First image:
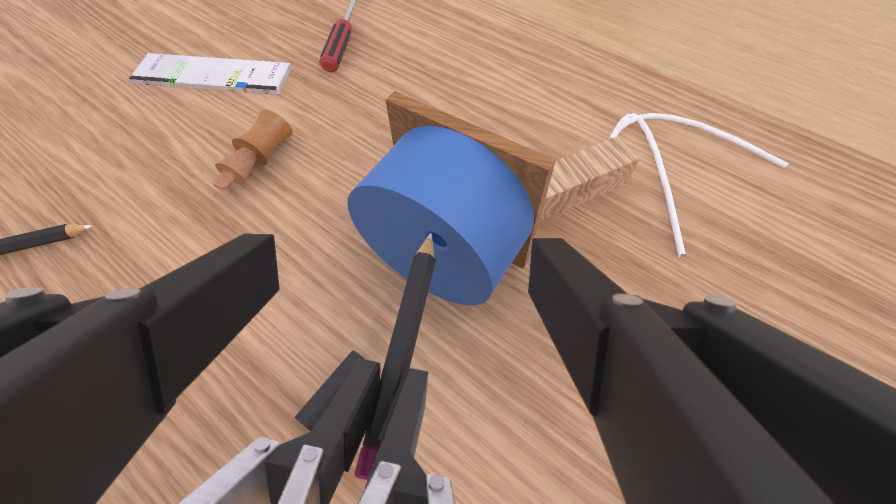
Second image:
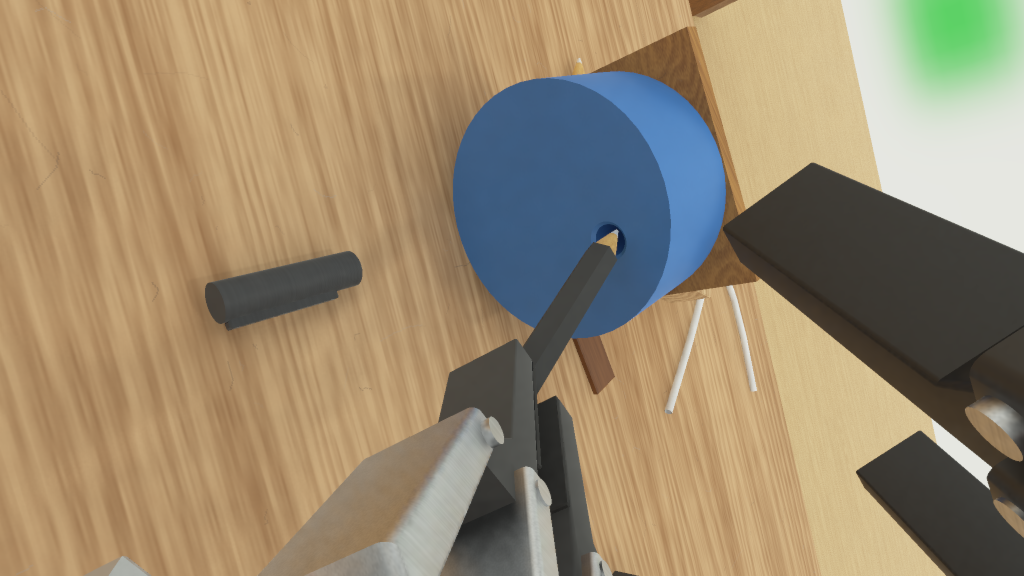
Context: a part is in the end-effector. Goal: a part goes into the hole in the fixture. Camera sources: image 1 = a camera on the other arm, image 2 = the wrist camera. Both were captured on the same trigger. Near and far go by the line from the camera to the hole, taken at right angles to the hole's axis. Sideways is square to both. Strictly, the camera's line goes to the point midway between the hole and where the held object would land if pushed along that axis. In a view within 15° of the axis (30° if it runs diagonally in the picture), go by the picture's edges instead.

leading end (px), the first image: (430, 234)
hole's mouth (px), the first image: (436, 241)
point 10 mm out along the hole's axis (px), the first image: (424, 256)
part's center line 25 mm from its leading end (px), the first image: (419, 279)
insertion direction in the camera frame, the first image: [0.53, -0.74, 0.42]
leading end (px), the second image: (616, 230)
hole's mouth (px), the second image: (608, 241)
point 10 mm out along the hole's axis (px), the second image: (592, 249)
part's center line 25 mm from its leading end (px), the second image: (586, 278)
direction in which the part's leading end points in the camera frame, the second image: [0.47, -0.63, 0.62]
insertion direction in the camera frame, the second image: [0.62, -0.31, 0.72]
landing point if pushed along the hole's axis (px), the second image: (617, 230)
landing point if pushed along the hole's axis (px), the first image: (431, 233)
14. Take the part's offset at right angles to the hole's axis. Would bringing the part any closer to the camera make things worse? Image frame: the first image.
Yes
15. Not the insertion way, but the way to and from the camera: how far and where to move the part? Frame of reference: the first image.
3.2 mm farther from the camera
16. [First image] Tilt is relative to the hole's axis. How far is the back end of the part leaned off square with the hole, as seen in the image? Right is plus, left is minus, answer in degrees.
19°
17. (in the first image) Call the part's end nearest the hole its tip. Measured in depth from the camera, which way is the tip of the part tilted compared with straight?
Away from the camera
